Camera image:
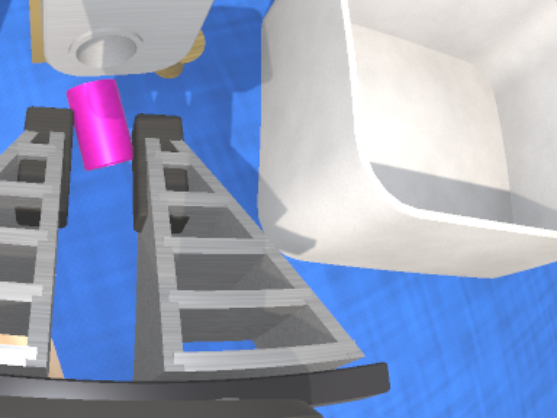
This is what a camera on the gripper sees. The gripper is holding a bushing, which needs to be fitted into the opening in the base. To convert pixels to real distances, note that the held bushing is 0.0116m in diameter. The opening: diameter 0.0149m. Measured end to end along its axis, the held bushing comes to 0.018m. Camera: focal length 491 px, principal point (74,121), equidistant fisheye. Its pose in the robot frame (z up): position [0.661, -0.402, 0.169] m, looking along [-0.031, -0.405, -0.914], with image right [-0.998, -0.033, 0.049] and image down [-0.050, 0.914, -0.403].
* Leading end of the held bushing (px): (90,86)
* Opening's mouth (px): (106,52)
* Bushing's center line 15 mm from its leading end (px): (107,151)
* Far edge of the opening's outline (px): (108,66)
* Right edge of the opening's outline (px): (136,48)
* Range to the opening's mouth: 11.9 cm
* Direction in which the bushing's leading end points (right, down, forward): [-0.24, -0.96, 0.12]
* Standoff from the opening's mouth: 10.8 mm
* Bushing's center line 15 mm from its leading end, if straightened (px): (98,149)
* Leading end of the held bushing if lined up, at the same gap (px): (112,91)
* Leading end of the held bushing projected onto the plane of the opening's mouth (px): (86,46)
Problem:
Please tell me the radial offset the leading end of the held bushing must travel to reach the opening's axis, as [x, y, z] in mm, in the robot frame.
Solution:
[-5.2, -0.6, -2.9]
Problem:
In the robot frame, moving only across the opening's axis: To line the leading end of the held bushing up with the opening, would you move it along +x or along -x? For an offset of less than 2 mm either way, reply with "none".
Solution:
-x
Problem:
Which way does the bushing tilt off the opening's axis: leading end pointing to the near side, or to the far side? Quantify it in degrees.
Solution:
Near side, 17°
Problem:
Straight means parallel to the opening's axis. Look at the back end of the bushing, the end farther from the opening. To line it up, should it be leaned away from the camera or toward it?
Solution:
Toward it
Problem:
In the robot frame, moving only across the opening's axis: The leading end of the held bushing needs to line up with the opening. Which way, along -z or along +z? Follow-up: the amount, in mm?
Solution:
-z, 2.9 mm
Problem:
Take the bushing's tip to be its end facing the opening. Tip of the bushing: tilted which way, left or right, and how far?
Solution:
7° to the left
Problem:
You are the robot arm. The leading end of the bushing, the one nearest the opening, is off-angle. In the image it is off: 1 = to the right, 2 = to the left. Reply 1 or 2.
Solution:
2
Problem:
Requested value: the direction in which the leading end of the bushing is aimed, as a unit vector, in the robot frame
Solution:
[0.28, -0.92, 0.26]
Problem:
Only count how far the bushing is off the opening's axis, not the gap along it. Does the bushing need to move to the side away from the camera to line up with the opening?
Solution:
Yes
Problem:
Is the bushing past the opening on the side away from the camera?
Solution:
No
